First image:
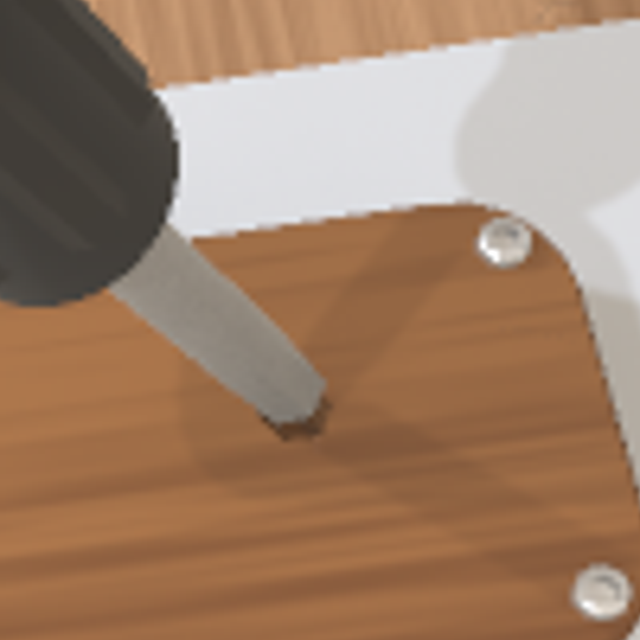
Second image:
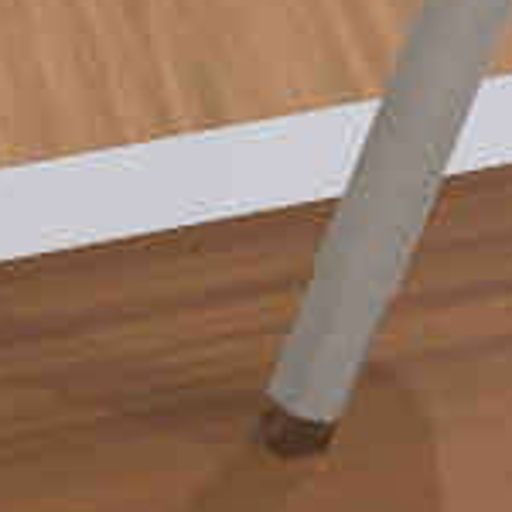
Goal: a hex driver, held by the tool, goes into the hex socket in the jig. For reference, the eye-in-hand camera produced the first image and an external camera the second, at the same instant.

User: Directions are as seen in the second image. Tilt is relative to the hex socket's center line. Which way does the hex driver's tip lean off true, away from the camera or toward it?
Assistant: Toward
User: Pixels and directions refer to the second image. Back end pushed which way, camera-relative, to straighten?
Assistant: Toward the camera.
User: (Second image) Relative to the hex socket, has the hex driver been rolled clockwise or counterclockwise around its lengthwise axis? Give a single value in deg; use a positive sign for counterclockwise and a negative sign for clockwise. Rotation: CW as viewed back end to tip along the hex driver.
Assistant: -6
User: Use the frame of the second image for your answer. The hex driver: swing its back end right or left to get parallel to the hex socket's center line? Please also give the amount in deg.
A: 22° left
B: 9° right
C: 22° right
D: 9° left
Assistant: A
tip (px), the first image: (291, 391)
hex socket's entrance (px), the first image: (295, 409)
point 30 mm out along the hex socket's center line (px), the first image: (357, 197)
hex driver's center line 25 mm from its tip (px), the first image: (197, 308)
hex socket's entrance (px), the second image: (294, 431)
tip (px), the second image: (303, 406)
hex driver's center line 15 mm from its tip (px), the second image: (380, 216)
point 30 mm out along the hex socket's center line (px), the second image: (283, 83)
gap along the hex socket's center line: 0.002 m
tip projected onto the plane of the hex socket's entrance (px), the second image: (304, 433)
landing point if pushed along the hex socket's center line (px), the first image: (286, 406)
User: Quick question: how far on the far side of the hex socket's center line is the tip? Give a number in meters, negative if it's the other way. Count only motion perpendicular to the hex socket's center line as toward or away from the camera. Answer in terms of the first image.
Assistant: 0.000
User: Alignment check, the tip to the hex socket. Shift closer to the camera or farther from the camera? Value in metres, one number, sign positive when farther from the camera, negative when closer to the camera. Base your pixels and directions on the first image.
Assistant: 0.000
